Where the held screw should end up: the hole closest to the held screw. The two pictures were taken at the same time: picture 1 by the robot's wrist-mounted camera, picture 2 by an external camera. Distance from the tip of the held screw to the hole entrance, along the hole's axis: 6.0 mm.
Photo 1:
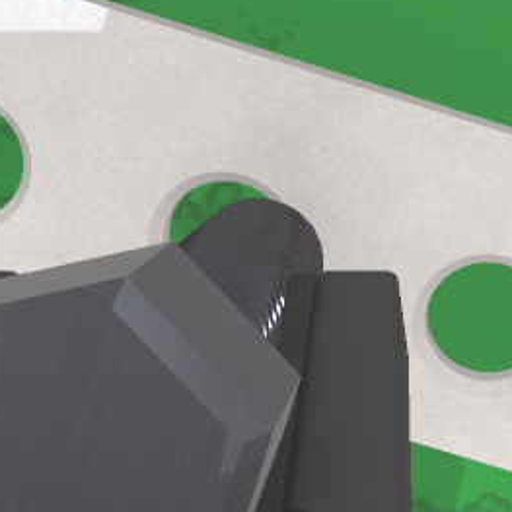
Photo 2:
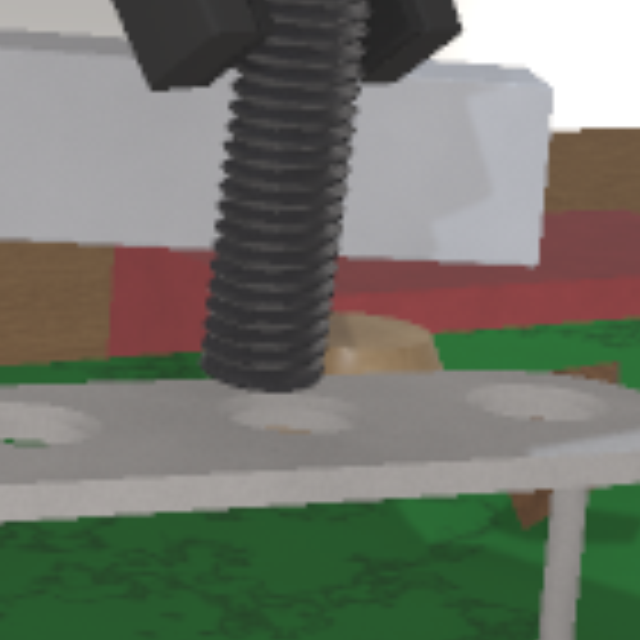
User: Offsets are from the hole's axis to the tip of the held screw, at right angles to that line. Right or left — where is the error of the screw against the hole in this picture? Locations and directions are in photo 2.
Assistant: Left
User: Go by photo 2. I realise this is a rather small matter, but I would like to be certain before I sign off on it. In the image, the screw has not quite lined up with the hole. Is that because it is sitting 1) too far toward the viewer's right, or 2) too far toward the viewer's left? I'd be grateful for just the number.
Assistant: 2
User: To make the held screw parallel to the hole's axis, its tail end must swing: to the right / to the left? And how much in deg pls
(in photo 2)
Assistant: 3° left
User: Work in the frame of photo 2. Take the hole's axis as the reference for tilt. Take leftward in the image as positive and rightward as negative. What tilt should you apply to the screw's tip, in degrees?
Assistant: -3°
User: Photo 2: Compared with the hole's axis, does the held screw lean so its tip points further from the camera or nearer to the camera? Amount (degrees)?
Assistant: 6° further
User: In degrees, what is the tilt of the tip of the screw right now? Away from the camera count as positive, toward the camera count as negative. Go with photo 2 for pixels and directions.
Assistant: +6°
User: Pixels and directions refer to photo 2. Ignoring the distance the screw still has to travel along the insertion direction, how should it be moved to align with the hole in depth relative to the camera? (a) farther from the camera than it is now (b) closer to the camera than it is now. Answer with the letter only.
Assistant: a
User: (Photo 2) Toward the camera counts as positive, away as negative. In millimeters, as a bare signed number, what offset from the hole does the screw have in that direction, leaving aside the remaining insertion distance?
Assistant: 4.0
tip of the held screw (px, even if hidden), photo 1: (259, 259)
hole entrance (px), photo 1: (223, 245)
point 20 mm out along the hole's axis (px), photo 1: (179, 300)
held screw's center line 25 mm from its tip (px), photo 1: (214, 310)
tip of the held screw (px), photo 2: (261, 371)
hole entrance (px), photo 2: (293, 412)
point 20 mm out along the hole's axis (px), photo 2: (304, 259)
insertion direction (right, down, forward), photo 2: [-0.11, 0.98, 0.19]
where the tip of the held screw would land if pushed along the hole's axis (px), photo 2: (257, 418)
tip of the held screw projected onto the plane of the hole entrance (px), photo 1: (269, 244)
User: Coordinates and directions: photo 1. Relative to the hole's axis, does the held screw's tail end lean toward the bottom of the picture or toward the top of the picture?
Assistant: up
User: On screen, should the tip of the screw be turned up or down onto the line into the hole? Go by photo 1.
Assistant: up
